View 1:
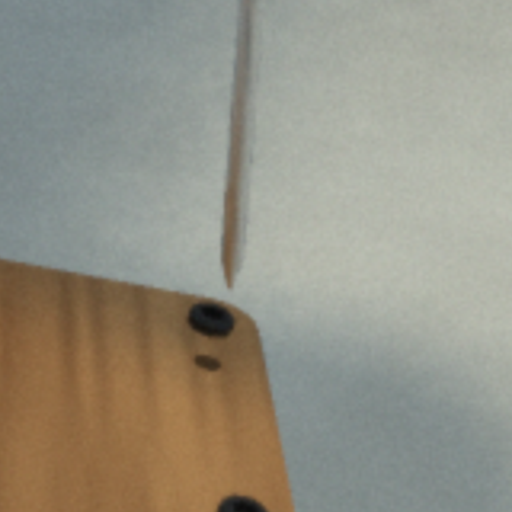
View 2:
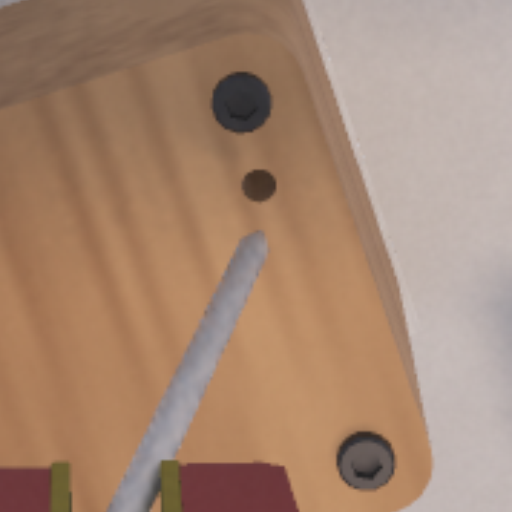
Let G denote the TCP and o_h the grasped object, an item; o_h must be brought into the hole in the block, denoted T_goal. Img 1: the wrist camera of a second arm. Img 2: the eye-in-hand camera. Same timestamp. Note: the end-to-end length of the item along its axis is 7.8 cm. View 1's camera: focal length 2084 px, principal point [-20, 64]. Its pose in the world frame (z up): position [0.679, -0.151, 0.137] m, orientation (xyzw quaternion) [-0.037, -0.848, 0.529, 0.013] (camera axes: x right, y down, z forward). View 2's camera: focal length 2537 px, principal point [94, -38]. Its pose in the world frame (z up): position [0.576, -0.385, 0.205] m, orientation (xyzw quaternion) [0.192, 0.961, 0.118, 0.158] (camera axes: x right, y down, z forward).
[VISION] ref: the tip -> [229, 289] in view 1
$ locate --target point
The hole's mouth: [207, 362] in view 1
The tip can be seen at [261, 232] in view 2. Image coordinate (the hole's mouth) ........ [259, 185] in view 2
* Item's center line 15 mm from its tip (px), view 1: [239, 157]
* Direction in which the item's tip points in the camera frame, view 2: [0.24, -0.27, 0.93]
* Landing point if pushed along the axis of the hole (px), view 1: [205, 366]
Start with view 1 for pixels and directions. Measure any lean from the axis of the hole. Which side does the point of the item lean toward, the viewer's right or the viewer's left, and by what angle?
The viewer's right, 11°
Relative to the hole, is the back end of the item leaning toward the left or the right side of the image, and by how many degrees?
Toward the left side, 11 degrees
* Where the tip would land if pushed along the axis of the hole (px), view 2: [259, 194]
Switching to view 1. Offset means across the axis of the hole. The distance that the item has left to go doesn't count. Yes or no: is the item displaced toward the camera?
Yes
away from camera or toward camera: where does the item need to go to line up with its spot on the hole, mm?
away from camera, 0.7 mm
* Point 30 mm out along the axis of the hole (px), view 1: [285, 110]
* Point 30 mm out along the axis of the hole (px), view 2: [265, 316]
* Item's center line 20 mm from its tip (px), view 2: [212, 334]
